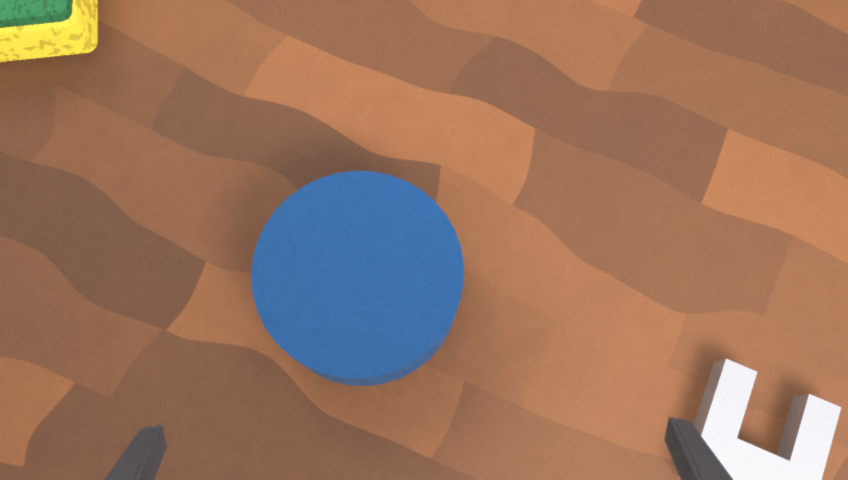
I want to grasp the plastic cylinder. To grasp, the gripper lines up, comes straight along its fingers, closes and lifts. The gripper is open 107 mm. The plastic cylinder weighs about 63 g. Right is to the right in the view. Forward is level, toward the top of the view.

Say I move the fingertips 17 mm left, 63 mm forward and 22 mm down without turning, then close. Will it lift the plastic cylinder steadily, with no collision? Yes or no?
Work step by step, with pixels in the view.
Open fingertips: (150, 191) and (554, 187)
Their height above the table: 39 mm
Way in: clear.
Between the pads: nothing. They close 16 mm short of it.
Answer: No

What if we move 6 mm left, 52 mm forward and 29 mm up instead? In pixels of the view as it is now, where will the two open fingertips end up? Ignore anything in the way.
(110, 153) and (660, 148)

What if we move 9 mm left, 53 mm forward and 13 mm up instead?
(129, 177) and (624, 172)

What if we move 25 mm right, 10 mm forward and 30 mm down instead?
(306, 395) and (721, 389)

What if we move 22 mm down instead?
(194, 437) and (636, 430)

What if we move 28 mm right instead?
(295, 435) and (794, 428)
